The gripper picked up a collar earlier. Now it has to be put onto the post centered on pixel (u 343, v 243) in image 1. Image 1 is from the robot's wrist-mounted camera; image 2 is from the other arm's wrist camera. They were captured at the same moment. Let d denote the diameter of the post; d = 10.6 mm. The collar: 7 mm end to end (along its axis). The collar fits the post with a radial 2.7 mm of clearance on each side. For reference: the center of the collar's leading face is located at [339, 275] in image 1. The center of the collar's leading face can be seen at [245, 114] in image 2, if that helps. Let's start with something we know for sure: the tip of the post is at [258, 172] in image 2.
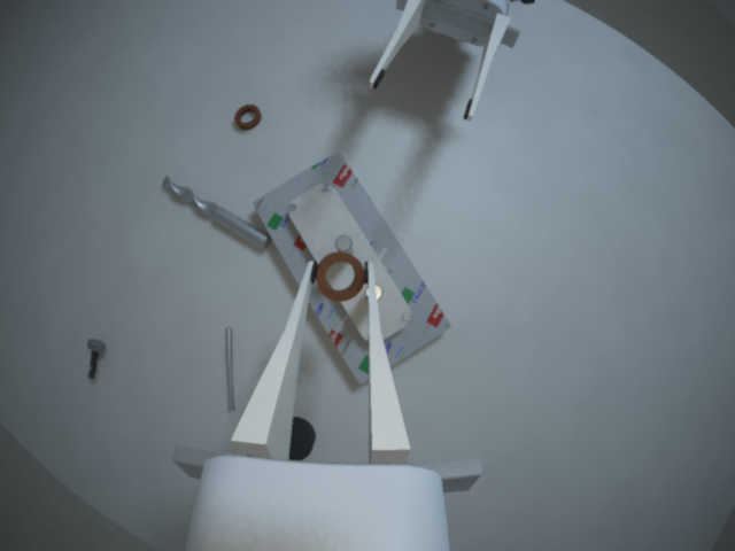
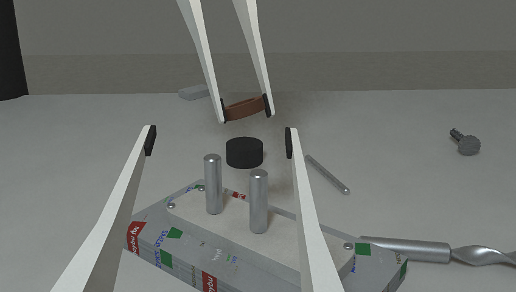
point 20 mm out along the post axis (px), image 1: [341, 235]
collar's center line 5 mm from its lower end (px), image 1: [340, 276]
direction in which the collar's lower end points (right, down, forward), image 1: [-0.23, -0.20, 0.95]
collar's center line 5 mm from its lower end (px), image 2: [243, 106]
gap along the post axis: 27.1 mm
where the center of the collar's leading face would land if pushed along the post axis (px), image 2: [246, 156]
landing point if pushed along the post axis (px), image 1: [341, 279]
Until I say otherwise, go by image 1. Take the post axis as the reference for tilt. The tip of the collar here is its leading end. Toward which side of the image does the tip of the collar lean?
Left
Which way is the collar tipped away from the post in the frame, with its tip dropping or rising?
rising
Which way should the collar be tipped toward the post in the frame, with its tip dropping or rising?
dropping
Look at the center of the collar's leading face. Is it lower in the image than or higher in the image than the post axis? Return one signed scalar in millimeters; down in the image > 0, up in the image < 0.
22.4
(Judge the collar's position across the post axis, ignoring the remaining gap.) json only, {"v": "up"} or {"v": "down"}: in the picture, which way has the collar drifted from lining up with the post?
{"v": "down"}
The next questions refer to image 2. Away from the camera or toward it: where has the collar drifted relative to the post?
Away from it
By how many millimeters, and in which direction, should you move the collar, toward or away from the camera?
21.2 mm toward the camera
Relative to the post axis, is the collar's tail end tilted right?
no
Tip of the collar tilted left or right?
Right
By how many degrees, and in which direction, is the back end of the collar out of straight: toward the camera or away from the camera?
12°, away from the camera
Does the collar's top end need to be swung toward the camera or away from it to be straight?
The top end needs to be swung toward the camera.
